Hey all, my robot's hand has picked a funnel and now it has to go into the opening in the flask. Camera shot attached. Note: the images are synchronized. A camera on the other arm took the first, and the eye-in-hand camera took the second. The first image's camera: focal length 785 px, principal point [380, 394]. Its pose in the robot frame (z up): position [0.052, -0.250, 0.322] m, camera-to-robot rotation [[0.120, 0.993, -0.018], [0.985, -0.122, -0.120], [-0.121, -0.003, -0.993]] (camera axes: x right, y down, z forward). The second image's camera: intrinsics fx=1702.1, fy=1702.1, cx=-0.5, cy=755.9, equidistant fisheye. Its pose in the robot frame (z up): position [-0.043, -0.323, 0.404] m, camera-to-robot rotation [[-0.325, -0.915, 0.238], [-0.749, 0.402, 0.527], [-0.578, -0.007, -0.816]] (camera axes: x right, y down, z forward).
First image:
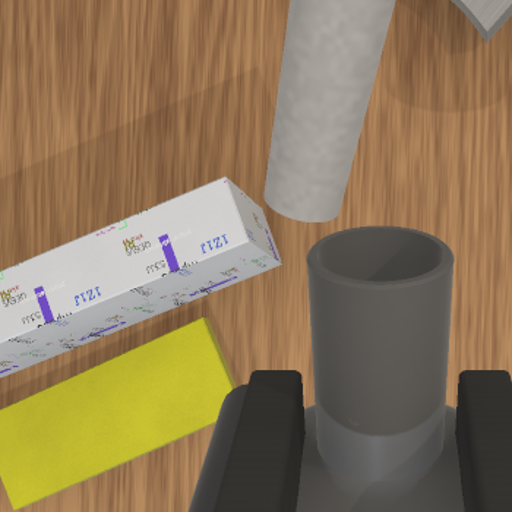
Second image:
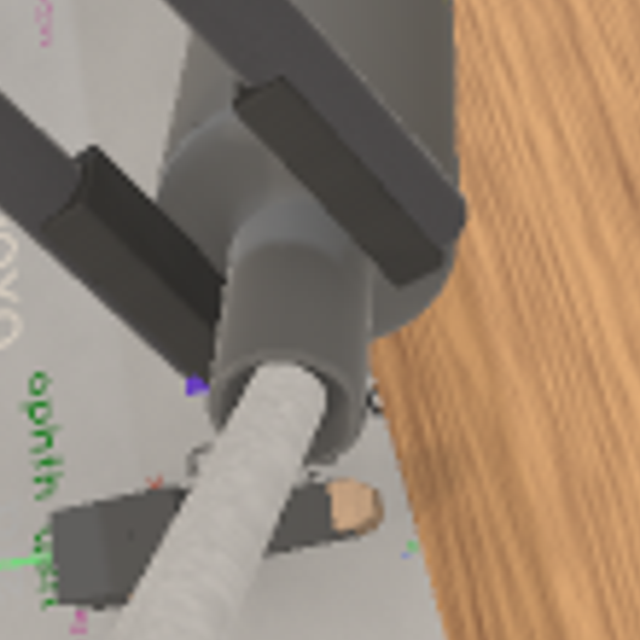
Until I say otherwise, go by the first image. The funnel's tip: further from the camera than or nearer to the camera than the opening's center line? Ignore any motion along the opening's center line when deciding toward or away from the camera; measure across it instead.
Nearer

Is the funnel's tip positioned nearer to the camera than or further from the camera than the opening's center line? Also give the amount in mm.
Nearer, 9.3 mm

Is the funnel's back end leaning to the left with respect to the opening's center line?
No

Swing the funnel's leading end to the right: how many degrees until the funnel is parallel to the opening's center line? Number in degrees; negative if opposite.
14

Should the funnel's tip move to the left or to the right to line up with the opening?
Right

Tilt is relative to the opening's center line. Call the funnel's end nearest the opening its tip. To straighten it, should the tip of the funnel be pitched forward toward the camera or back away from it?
The tip should be pitched forward toward the camera.

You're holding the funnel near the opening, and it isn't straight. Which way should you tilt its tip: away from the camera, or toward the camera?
toward
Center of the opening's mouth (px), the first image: [380, 253]
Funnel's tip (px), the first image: [302, 202]
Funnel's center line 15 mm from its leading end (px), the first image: [328, 70]
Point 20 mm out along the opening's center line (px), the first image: [380, 94]
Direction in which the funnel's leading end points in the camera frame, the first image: [-0.24, 0.74, 0.63]
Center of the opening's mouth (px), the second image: [285, 413]
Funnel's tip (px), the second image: [289, 391]
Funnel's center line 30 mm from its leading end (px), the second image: [192, 590]
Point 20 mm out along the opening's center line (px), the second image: [272, 531]
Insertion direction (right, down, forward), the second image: [0.19, -0.80, 0.56]
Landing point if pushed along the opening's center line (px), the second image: [296, 331]
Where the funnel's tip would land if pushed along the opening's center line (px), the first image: [307, 286]

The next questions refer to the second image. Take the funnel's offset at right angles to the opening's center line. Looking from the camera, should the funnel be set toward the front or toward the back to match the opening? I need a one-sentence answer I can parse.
It should be set toward the back.

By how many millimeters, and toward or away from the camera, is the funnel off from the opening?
13.2 mm toward the camera.

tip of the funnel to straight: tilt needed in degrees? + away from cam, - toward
+5°
